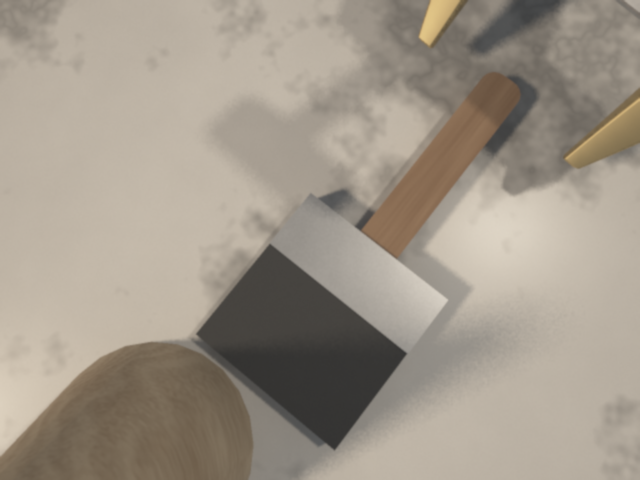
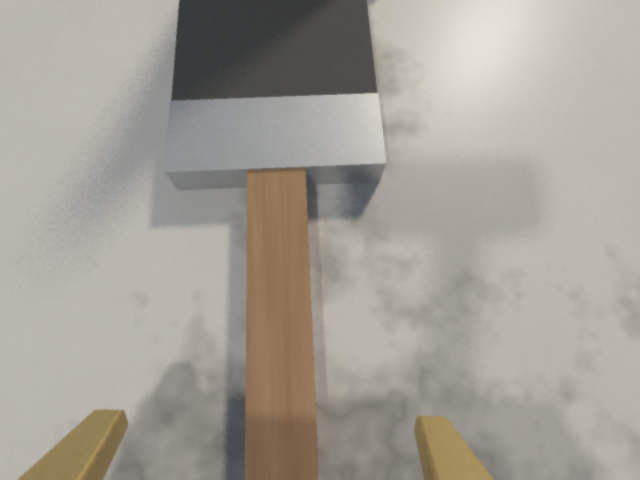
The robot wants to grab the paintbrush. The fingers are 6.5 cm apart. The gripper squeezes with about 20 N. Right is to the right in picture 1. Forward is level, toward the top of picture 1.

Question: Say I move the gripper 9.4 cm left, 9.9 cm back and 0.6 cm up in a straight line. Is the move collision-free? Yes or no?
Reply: Yes
